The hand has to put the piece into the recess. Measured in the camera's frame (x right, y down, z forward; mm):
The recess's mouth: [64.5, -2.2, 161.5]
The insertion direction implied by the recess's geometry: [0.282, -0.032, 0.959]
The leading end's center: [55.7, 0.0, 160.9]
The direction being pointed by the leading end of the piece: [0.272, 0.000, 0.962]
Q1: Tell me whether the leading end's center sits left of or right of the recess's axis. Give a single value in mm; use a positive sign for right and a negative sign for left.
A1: -8
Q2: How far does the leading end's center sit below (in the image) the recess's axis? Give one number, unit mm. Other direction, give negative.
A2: +2
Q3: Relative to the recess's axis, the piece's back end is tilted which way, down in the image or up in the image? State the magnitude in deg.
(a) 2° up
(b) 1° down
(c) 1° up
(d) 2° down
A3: a
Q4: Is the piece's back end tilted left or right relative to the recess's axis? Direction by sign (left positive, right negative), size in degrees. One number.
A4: -1
